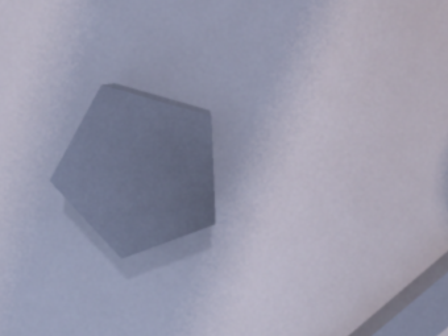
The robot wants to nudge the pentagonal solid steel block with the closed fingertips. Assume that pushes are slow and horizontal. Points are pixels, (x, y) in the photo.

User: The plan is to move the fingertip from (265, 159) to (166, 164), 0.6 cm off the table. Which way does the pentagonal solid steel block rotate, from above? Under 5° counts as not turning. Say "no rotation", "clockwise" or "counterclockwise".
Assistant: no rotation
